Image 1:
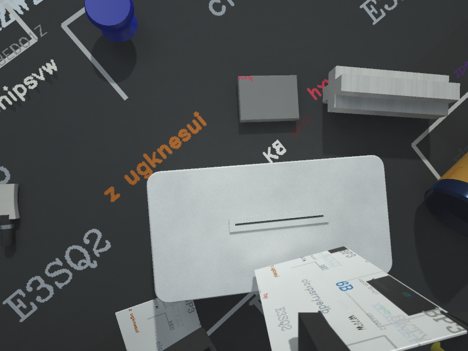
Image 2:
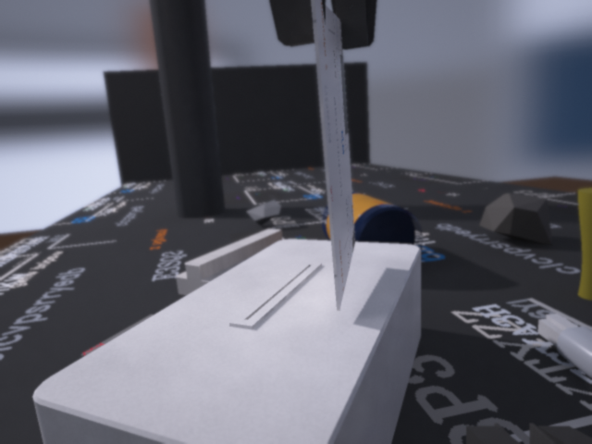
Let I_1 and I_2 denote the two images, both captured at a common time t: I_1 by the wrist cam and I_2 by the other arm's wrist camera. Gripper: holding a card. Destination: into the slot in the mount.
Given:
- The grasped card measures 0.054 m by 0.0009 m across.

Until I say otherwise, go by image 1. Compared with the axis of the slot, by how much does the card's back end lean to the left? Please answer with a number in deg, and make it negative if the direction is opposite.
+6

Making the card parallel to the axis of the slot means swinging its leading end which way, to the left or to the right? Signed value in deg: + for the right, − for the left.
-6

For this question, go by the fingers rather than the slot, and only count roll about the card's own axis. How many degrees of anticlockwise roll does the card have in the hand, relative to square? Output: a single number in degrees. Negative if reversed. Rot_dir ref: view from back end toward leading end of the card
+15

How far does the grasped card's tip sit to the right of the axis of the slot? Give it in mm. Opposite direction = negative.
+10

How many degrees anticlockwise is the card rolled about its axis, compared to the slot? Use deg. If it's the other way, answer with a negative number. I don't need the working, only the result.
+10

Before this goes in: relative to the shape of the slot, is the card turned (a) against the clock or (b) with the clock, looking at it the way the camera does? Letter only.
a

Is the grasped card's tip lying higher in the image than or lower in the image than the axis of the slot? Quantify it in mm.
lower, 22 mm

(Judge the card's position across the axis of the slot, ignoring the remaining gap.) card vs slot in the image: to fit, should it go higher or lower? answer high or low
high

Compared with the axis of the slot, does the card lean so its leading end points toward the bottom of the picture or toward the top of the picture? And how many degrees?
up, 1 degree
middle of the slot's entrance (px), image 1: (280, 220)
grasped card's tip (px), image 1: (299, 258)
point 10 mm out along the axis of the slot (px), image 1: (285, 222)
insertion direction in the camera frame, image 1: [-0.11, 0.02, 0.99]
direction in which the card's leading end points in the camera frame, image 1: [0.00, 0.00, 1.00]
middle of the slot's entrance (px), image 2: (283, 287)
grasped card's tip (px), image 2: (347, 271)
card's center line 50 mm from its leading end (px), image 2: (337, 132)
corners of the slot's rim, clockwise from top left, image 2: (246, 317), (308, 265), (310, 265), (249, 318)
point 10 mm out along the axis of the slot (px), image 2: (281, 262)
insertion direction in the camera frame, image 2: [0.07, 0.98, 0.21]
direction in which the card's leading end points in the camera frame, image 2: [0.10, 0.94, 0.31]
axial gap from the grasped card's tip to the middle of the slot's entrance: 5 mm
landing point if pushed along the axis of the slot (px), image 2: (348, 285)
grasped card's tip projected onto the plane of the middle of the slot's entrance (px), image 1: (296, 256)

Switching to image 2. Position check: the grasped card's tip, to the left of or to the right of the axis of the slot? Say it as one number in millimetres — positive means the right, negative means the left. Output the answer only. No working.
+24

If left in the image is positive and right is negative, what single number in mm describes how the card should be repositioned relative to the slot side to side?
+24 mm

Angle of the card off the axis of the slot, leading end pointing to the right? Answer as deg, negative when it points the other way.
+2
